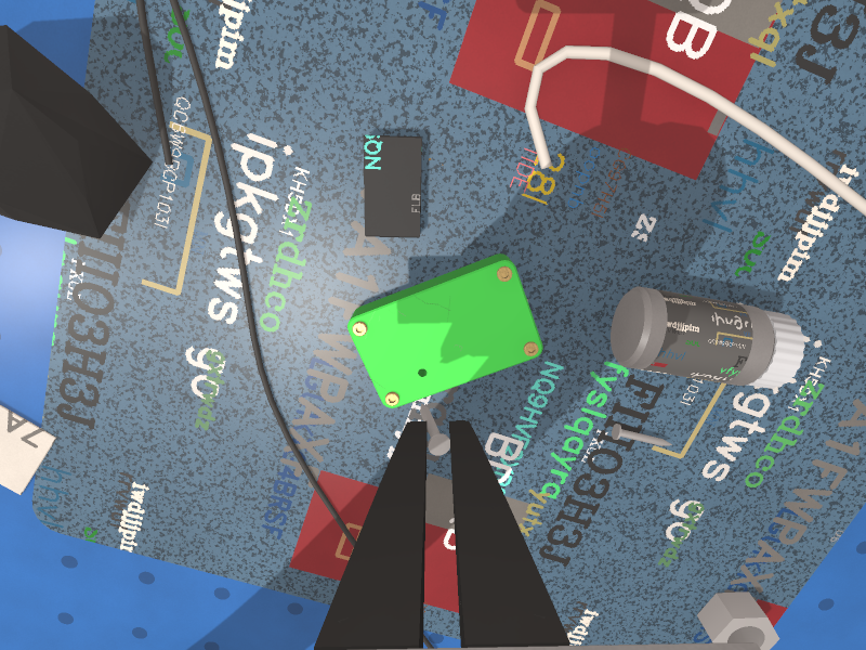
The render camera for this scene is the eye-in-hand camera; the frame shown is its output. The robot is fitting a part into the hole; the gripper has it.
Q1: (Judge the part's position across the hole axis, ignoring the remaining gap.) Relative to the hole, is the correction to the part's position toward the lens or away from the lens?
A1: Toward the lens
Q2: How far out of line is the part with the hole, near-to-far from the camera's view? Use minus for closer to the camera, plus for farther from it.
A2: +2 mm
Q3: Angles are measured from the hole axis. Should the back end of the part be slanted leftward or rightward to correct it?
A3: It should be slanted leftward.
